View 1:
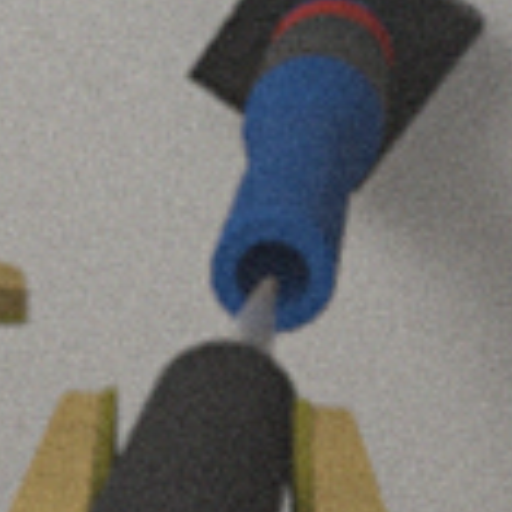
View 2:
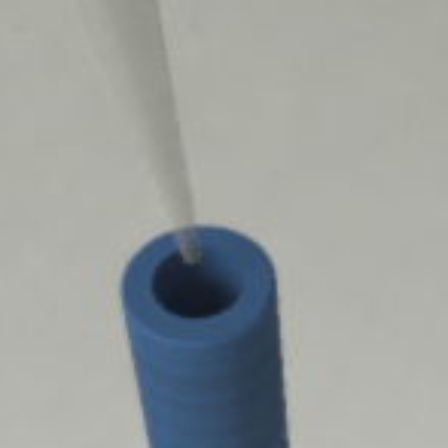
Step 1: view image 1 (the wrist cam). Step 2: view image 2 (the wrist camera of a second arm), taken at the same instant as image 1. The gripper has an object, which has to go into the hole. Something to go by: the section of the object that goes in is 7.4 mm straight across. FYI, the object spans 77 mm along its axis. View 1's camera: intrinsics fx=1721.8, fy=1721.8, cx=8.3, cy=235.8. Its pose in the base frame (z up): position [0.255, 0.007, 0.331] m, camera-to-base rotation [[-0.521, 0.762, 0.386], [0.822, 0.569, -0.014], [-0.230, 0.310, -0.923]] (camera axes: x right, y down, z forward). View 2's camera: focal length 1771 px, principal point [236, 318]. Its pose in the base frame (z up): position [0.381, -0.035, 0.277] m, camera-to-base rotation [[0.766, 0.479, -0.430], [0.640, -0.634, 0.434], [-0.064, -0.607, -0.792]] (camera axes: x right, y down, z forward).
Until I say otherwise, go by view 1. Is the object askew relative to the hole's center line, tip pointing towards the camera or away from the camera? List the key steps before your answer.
Tip at [269, 285]
50 mm back along its center line: [214, 443]
If it were straight, that would be at [209, 508]
The difference has a component of 62.5 px towards the camera
At about 11.97 px/mm, that's 62.5 / 11.97 = 5.2 mm
Its tail end leans asin(5.2 / 50) = 6° that way, so its tip points away from the camera
Final answer: away
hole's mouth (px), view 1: [272, 276]
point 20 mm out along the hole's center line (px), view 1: [253, 347]
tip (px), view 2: [192, 256]
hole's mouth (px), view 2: [198, 281]
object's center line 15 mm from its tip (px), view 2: [155, 131]
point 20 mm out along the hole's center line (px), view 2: [176, 117]
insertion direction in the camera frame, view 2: [0.06, 0.61, 0.79]
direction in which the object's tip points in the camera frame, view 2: [0.17, 0.61, 0.77]
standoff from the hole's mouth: 3.3 mm
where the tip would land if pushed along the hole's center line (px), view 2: [196, 281]
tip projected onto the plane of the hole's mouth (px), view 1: [272, 274]
